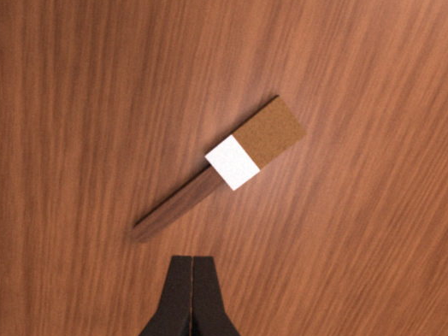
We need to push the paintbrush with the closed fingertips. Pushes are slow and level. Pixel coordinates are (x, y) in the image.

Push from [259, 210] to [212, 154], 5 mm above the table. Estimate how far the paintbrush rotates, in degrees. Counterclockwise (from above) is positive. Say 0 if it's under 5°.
25
